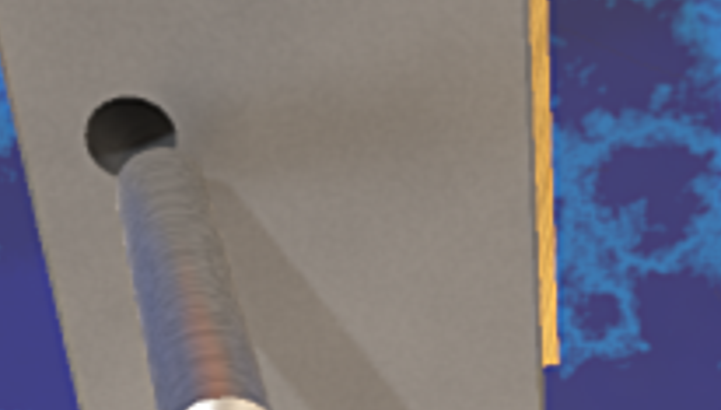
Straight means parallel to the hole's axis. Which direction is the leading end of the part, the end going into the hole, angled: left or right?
left
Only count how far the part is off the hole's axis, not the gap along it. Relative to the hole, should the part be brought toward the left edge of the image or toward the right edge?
It should be brought toward the left edge.
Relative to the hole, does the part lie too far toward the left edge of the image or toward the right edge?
It lies too far toward the right edge.
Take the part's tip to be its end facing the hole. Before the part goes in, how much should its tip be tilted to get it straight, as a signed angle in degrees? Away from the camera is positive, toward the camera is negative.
-3°
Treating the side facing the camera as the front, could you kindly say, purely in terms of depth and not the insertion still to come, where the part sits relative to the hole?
Behind it
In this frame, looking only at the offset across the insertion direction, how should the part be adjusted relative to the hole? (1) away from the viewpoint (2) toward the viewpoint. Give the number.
2
